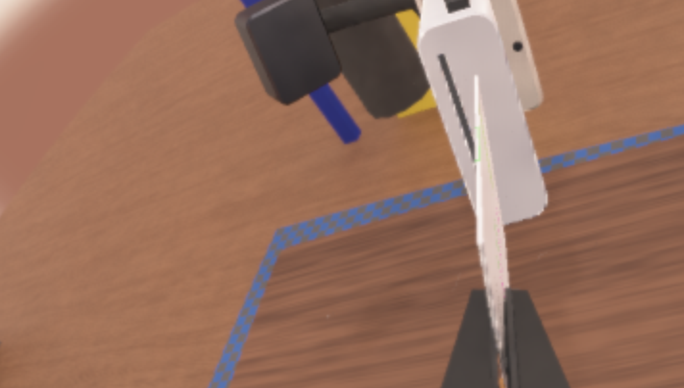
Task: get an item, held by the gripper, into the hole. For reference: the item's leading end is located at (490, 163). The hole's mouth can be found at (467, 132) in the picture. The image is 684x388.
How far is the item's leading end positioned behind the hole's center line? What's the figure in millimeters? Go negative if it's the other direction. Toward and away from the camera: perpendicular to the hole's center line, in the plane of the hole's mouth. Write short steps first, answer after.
Tip at (490, 163), hole at (467, 132)
Gap along the axis ≈ 29.0 mm
Pushed straight in, it lands at (485, 126)
Its miss has a component of 4.6 px toward the viewer
Scale that way ≈ 2.82 px/mm
Offset = 4.6 / 2.82 = 1.6 mm
=> -1.6

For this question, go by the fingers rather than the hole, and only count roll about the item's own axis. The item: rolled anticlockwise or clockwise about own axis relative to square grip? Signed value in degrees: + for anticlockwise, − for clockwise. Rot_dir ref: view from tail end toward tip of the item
11

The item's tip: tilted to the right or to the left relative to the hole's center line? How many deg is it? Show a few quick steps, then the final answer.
Tip at (490, 163)
50 mm back along its center line: (496, 258)
If it were straight, that would be at (504, 255)
The difference has a component of 8.1 px to the left
At about 4.39 px/mm, that's 8.1 / 4.39 = 1.8 mm
Its tail end leans asin(1.8 / 50) = 2° that way, so its tip points to the right
=> 2 degrees right

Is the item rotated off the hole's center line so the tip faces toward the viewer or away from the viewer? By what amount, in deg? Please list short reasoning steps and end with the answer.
If it were straight, the item would be seen about 25° from end-on
It's seen about 26° from end-on
Its tail end leans 26 - 25 = 1° away from the viewer, so its tip points toward the viewer
=> 1 degree toward

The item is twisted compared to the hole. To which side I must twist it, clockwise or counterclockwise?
Counterclockwise

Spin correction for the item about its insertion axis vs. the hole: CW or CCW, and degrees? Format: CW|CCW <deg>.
CCW 8

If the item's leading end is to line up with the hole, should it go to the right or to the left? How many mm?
6.1 mm left

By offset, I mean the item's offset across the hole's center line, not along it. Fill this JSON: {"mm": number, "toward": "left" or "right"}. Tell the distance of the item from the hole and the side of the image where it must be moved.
{"mm": 6.1, "toward": "left"}

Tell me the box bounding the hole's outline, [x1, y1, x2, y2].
[438, 55, 493, 203]

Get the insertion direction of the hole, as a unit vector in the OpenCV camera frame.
[-0.04, -0.53, 0.85]

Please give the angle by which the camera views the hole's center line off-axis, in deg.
22

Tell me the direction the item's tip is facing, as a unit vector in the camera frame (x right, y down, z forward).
[0.00, -0.54, 0.84]
